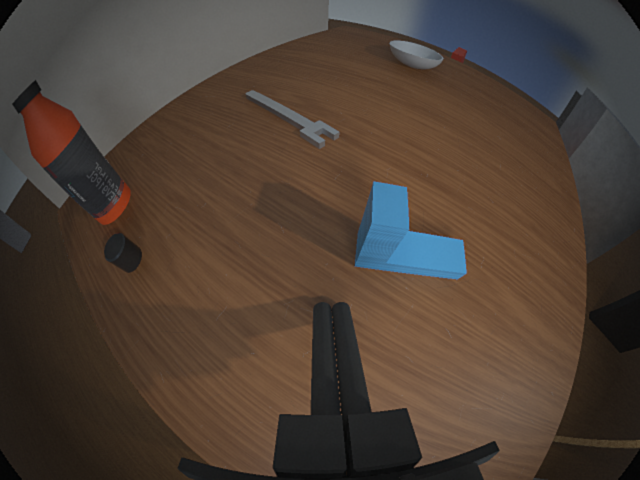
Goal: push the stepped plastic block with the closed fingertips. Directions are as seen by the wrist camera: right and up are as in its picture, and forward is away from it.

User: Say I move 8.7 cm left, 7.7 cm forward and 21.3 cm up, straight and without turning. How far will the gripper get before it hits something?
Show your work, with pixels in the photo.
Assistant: Path of the gripper's tip: [331, 309] to [252, 99]
Height above the table: 0.5 cm to 3.2 cm
Nothing is in the way.
Answer: All the way
